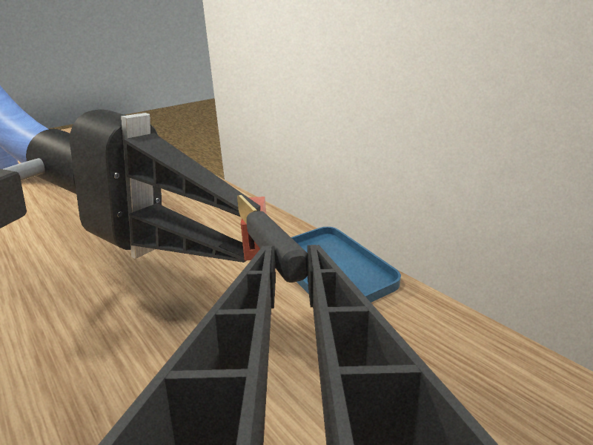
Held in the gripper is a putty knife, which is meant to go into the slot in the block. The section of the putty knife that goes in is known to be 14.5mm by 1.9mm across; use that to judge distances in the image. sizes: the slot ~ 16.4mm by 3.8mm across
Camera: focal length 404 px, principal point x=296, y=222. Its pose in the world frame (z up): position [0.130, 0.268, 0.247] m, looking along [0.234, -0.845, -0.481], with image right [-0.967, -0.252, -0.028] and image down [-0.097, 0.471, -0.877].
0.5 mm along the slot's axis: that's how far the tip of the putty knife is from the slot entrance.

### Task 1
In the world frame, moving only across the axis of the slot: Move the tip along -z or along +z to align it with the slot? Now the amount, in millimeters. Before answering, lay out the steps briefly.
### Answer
Move right ≈ 14.7 mm, along [-0.92, -0.22, -0.32]
Move to the far side ≈ 22.7 mm, along [0.28, 0.22, -0.94]
z: 14.7 × -0.32 + 22.7 × -0.94 = -26.0 mm
Answer: -z, 26.0 mm
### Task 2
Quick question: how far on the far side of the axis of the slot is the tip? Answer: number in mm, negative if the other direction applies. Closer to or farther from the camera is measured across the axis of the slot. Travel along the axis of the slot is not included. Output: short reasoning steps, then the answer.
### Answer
Tip at x=238, y=203, slot at x=251, y=239
Gap along the axis ≈ 0.5 mm
Pushed straight in, it lands at x=238, y=203
Its miss has a component of 31.2 px to the near side
Scale that way ≈ 1.37 px/mm
Offset = 31.2 / 1.37 = 22.8 mm
Answer: -22.8
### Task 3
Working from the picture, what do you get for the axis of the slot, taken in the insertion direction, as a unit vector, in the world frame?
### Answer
[0.27, -0.95, -0.14]
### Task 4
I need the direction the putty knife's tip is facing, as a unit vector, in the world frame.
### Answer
[0.57, -0.80, -0.18]
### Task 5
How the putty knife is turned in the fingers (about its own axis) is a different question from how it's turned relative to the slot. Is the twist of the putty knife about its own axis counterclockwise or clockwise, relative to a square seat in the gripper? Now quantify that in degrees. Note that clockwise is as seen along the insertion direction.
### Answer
Counterclockwise, 2°
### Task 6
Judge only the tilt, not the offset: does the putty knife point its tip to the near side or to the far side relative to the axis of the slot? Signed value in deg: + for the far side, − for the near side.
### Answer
+9
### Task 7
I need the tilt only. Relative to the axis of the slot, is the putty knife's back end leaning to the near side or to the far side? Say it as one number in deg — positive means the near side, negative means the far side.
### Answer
+9
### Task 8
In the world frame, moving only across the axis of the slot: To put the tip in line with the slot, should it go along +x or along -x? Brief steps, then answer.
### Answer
Move right ≈ 14.7 mm, along [-0.92, -0.22, -0.32]
Move to the far side ≈ 22.7 mm, along [0.28, 0.22, -0.94]
x: 14.7 × -0.92 + 22.7 × 0.28 = -7.2 mm
Answer: -x
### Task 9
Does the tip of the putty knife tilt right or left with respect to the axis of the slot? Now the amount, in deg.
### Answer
Left, 17°
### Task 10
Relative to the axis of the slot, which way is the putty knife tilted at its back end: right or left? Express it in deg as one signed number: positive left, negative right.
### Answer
-17
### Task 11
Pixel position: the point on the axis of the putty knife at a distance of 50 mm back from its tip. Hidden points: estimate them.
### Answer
x=257, y=224
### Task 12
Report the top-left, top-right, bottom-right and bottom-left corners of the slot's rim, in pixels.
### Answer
x=247, y=228, x=252, y=227, x=254, y=249, x=249, y=249
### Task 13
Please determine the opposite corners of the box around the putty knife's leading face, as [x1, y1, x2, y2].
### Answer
[237, 195, 240, 211]
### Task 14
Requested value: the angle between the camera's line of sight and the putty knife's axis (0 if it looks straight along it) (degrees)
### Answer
18°
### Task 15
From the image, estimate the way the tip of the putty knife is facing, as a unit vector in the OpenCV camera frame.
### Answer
[-0.34, -0.28, 0.90]
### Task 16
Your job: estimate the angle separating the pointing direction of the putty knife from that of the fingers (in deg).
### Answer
19°
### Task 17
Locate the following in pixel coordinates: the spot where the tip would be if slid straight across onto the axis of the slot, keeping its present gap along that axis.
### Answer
x=251, y=239
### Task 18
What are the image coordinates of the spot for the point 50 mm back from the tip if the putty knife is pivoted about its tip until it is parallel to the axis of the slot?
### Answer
x=228, y=230
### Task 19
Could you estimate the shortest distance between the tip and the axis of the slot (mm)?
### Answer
27.1 mm
